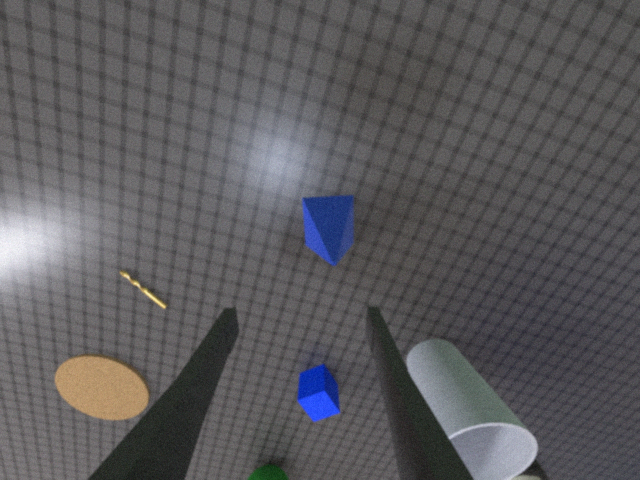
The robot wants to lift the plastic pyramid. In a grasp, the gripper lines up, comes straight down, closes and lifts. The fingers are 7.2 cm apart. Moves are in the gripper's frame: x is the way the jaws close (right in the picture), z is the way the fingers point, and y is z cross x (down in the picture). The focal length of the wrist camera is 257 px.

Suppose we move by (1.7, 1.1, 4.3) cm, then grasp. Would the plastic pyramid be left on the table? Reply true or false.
true

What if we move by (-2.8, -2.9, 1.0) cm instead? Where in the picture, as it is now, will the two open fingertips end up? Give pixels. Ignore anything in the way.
(186, 264) and (316, 263)

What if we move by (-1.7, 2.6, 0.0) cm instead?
(214, 355) and (334, 354)

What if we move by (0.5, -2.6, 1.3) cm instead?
(247, 268) and (373, 266)

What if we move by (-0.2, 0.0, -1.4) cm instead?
(225, 338) and (366, 336)

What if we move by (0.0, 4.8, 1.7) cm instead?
(253, 360) and (357, 359)

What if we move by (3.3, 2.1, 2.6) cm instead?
(300, 319) and (405, 318)

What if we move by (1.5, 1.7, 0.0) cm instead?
(267, 342) and (390, 341)

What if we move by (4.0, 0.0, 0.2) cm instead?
(310, 316) and (436, 315)
